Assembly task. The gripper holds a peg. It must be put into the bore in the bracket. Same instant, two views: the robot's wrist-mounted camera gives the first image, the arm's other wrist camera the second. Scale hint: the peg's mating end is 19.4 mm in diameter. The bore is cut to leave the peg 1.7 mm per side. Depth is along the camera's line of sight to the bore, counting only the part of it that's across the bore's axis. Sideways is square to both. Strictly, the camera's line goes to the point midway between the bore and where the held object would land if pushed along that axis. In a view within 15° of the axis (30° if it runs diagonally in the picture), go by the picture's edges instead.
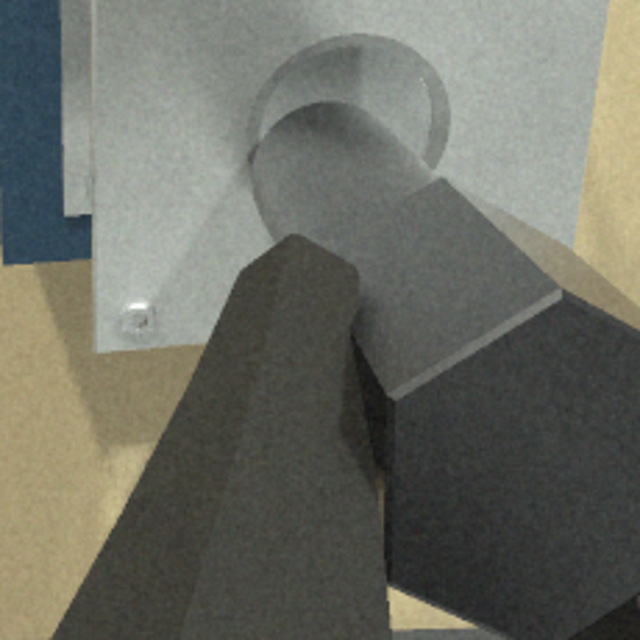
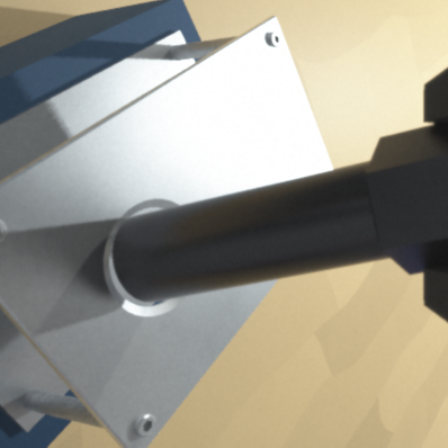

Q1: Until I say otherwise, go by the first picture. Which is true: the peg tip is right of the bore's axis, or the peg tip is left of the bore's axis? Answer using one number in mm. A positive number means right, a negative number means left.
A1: -5
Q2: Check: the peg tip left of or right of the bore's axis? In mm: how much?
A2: 5 mm left
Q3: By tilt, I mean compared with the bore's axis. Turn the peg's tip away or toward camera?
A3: toward
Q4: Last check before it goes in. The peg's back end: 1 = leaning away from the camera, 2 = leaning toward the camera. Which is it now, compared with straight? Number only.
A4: 2
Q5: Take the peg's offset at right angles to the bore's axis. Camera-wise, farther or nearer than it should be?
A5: Farther
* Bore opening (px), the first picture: (350, 132)
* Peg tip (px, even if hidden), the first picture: (325, 174)
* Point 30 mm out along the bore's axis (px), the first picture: (420, 245)
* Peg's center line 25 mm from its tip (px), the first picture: (363, 224)
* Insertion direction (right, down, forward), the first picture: [-0.32, -0.42, 0.85]
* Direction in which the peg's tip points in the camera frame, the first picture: [-0.25, -0.20, 0.95]
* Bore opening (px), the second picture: (157, 256)
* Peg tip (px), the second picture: (142, 259)
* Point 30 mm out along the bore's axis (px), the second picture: (261, 263)
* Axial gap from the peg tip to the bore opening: 2 mm
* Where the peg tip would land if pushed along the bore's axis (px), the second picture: (135, 258)
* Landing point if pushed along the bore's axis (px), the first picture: (321, 167)
